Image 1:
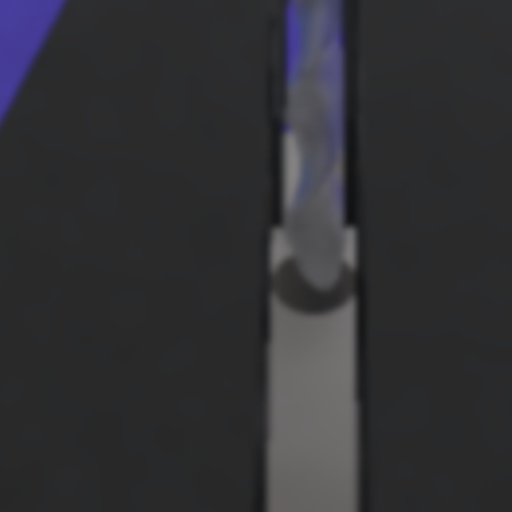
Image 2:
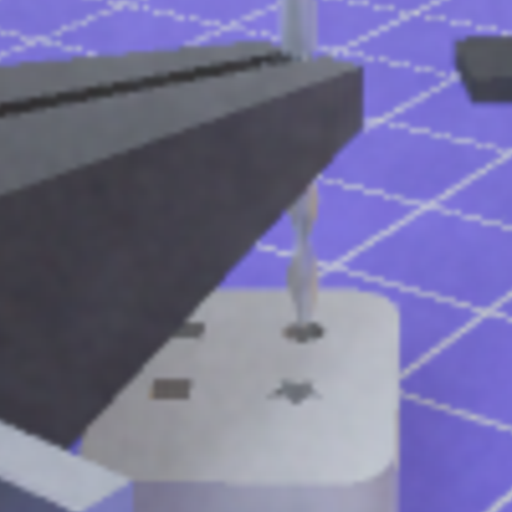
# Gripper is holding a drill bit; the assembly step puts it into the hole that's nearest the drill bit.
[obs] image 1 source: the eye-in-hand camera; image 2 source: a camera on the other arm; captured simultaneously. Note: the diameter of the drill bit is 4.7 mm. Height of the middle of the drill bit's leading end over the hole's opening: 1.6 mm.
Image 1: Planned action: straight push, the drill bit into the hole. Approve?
Yes. It's lined up and straight, so push it straight in.
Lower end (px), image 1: [314, 267]
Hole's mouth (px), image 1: [314, 282]
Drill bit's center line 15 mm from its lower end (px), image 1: [315, 113]
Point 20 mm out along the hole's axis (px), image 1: [315, 75]
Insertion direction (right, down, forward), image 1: [0.00, 0.77, 0.64]
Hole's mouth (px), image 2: [303, 331]
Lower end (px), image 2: [303, 321]
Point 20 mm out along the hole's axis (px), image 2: [301, 199]
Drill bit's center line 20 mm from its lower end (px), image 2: [301, 188]
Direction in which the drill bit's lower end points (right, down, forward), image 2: [0.02, 0.92, 0.38]
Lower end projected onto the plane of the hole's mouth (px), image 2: [303, 331]
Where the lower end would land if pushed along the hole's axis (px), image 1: [313, 282]
